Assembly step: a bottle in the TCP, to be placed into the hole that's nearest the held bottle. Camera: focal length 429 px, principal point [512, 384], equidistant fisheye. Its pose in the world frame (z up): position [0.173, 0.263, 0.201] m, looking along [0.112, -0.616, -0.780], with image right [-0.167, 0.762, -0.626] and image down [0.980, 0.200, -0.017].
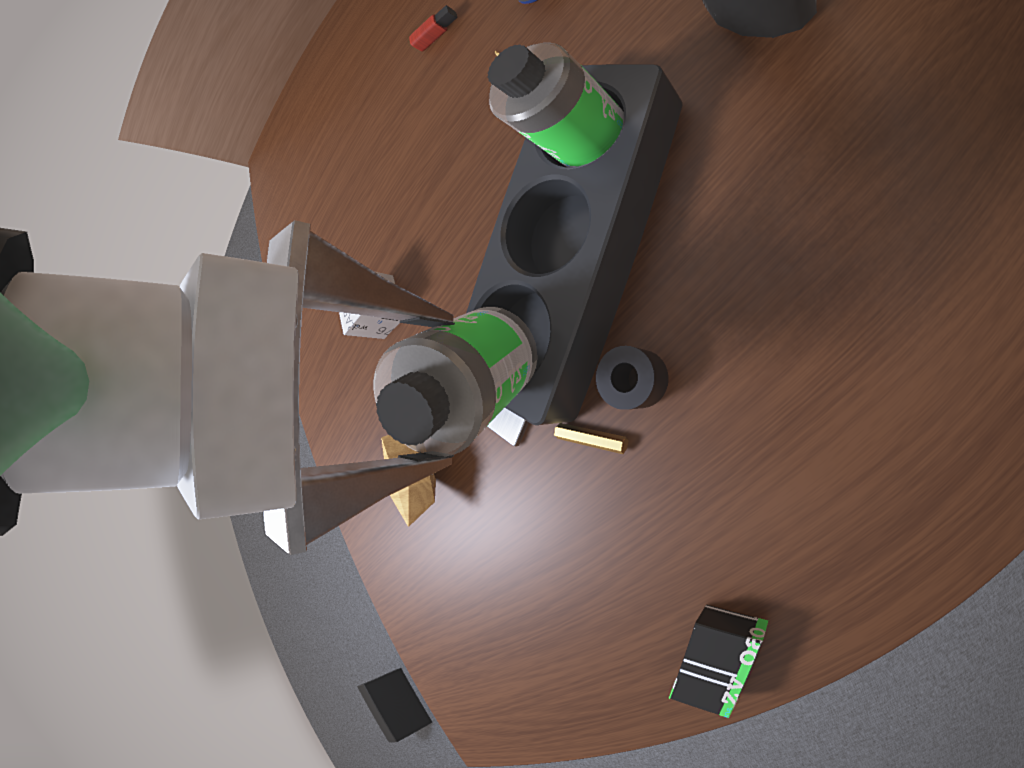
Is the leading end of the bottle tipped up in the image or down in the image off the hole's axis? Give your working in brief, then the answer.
Leading end at [494, 351]
50 mm back along its center line: [448, 383]
If it were straight, that would be at [414, 342]
The difference has a component of 34.5 px down in the image
At about 2.5 px/mm, that's 34.5 / 2.5 = 13.8 mm
Its tail end leans asin(13.8 / 50) = 16° that way, so its leading end points up in the image
Answer: Up
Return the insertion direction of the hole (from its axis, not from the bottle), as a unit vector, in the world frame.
[0.00, 0.00, -1.00]
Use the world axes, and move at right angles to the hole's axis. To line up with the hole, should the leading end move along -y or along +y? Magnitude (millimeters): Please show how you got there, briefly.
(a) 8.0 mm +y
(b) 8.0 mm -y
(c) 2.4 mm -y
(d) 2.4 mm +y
Move down in the image ≈ -10.1 mm, along [1.00, 0.03, 0.00]
Move farther from the camera ≈ 2.1 mm, along [0.03, -1.00, 0.00]
y: -10.1 × 0.03 + 2.1 × -1.0 = -2.4 mm
Answer: c
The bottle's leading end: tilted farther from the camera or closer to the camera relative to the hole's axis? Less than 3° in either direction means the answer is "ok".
Farther
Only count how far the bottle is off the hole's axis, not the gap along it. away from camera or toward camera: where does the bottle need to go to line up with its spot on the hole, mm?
away from camera, 2.1 mm
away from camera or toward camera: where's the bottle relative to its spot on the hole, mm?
toward camera, 2.1 mm
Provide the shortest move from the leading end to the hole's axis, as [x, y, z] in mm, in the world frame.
[-10.0, -2.4, 0.0]
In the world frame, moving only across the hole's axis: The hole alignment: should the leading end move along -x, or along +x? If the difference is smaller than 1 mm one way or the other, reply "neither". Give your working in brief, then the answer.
Move down in the image ≈ -10.1 mm, along [1.00, 0.03, 0.00]
Move farther from the camera ≈ 2.1 mm, along [0.03, -1.00, 0.00]
x: -10.1 × 1.0 + 2.1 × 0.03 = -10.0 mm
Answer: -x
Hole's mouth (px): [506, 332]
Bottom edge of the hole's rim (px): [499, 382]
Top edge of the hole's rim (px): [513, 283]
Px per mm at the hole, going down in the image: 1.9
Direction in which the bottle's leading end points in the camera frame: [0.33, -0.32, 0.89]
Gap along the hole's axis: 9.4 mm
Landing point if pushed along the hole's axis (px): [506, 352]
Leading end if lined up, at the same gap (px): [494, 330]
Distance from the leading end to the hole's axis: 10.3 mm
